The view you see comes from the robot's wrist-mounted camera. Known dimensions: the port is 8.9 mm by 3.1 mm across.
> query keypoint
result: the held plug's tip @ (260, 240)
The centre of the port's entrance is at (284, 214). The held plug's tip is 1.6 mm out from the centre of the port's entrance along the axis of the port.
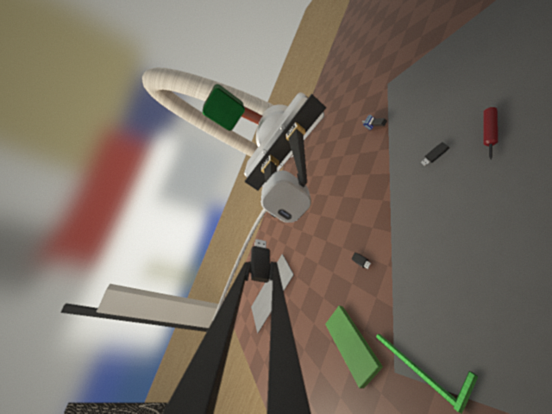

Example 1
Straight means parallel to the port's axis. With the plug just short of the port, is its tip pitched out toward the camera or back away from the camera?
Out toward the camera
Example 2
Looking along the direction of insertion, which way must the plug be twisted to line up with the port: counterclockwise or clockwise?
clockwise
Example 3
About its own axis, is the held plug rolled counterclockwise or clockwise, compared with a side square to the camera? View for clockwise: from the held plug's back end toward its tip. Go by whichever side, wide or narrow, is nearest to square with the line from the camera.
clockwise
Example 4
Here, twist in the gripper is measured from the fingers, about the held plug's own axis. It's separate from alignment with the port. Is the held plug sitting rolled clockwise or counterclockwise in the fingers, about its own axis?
clockwise
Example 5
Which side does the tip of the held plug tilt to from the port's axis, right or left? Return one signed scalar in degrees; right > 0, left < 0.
-1.7
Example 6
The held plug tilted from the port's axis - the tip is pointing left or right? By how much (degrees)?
1.7 degrees left
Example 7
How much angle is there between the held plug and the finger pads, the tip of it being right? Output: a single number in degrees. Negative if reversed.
-2.3
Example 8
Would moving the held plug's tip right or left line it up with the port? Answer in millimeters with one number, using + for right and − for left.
17
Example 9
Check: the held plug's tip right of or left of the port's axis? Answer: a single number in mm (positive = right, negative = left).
-17
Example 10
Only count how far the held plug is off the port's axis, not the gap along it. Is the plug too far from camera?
Yes
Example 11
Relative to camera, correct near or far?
Near
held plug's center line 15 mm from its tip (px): (260, 259)
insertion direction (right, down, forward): [-0.01, -0.52, 0.85]
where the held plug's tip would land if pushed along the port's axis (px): (260, 239)
